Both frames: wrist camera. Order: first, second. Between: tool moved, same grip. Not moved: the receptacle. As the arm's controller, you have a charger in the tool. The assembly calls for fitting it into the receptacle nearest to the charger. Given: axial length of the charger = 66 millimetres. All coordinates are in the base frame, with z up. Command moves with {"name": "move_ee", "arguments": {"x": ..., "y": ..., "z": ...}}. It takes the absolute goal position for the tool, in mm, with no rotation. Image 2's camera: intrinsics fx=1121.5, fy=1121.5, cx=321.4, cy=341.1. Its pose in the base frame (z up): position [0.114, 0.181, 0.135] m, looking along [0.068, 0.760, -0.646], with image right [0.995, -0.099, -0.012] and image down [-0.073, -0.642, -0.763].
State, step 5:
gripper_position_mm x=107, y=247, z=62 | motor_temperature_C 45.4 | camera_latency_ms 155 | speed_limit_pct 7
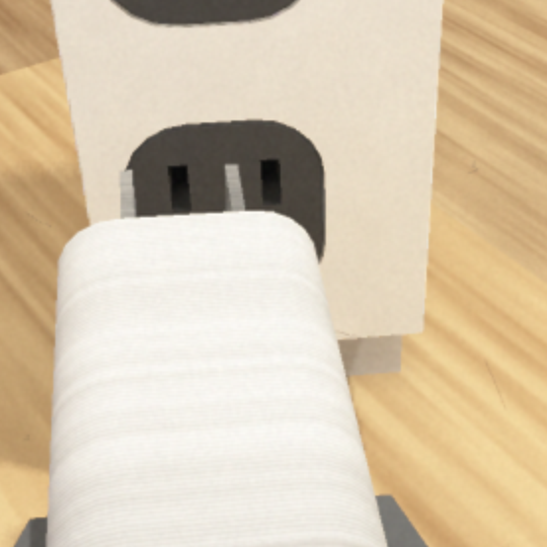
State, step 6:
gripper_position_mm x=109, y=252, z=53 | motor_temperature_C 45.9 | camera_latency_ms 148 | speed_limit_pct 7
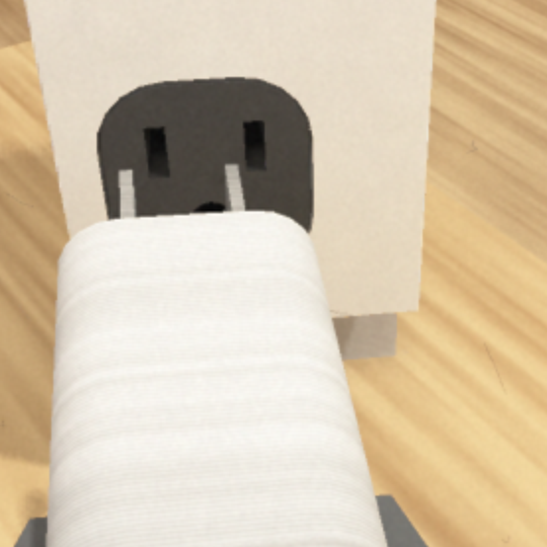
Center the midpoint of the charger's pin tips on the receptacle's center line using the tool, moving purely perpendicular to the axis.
{"name": "move_ee", "arguments": {"x": 113, "y": 252, "z": 53}}
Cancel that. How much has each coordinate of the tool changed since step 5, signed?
x=2, y=5, z=-9
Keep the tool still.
{"name": "move_ee", "arguments": {"x": 109, "y": 252, "z": 53}}
